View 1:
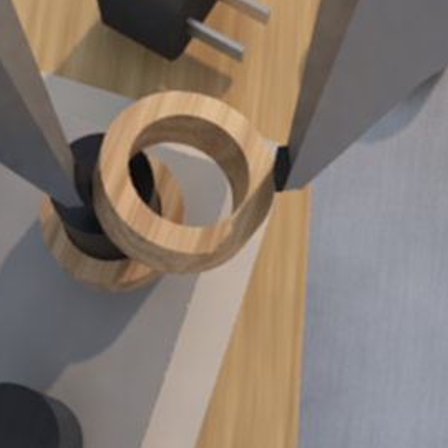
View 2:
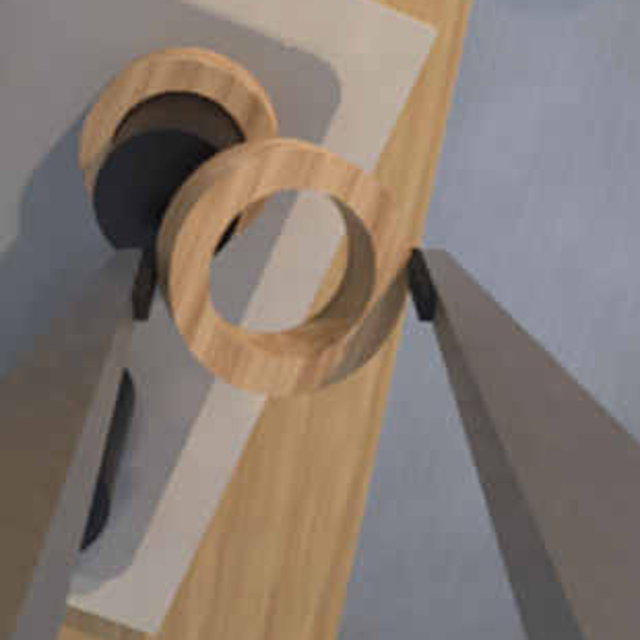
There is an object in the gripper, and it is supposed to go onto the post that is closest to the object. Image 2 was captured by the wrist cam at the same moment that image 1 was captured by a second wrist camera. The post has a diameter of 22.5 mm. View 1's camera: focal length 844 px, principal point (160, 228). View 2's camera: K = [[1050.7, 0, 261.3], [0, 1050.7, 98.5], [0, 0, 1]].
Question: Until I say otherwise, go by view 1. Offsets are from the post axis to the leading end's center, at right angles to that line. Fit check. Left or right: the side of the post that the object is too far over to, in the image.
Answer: Right
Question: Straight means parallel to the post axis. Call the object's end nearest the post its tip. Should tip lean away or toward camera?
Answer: away
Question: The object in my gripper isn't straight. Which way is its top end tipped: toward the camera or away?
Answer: Away from the camera.
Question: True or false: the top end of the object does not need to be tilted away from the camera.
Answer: True
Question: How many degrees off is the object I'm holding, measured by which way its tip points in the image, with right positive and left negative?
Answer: -16.3°
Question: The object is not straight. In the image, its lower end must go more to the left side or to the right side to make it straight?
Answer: right
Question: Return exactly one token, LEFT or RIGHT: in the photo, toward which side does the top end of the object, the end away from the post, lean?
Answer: RIGHT
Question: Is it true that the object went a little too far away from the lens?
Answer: No
